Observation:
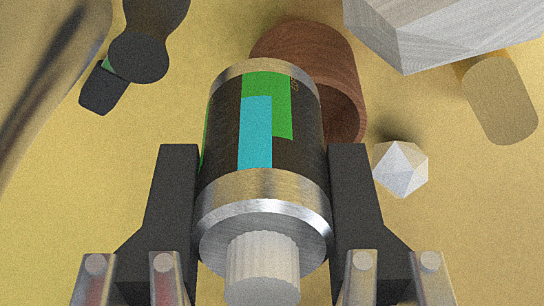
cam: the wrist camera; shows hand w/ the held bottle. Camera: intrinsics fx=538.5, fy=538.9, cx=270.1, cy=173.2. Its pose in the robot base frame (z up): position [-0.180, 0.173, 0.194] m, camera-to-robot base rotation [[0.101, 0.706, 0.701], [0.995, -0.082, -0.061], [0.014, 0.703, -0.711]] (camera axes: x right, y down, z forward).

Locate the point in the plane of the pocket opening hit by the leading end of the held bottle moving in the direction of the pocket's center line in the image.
(263, 60)

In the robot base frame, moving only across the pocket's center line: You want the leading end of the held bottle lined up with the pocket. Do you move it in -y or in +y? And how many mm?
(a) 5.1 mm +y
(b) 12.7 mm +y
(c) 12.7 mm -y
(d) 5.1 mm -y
b

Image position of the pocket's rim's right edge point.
(360, 124)

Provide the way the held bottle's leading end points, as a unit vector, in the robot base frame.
[-0.04, 0.01, -1.00]

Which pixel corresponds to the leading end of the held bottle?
(263, 100)

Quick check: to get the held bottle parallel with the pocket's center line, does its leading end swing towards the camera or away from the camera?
away

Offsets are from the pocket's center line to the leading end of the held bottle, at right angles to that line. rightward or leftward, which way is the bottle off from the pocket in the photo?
leftward

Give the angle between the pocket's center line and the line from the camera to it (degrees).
40.0 deg

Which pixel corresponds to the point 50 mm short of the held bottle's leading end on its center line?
(262, 231)

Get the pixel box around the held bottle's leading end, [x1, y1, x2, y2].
[215, 59, 312, 136]

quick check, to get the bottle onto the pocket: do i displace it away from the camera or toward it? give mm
away from the camera, 30.0 mm

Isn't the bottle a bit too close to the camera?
Yes

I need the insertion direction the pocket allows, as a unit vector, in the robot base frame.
[0.00, 0.00, -1.00]

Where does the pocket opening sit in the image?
(306, 127)

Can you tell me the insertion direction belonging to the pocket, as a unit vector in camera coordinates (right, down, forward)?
[-0.01, -0.70, 0.71]

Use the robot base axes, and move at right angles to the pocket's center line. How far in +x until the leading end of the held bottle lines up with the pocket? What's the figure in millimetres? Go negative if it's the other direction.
+30.5
